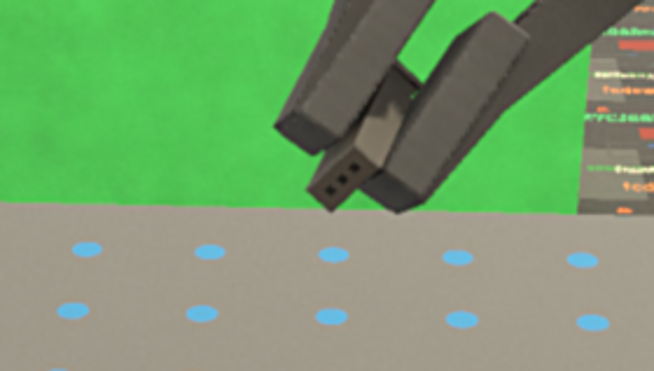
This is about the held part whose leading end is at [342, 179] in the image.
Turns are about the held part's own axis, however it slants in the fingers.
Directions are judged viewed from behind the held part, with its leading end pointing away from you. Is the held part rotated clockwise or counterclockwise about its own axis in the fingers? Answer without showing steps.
counterclockwise
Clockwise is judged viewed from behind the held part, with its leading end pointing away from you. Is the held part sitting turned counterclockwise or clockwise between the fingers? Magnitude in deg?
counterclockwise, 8°
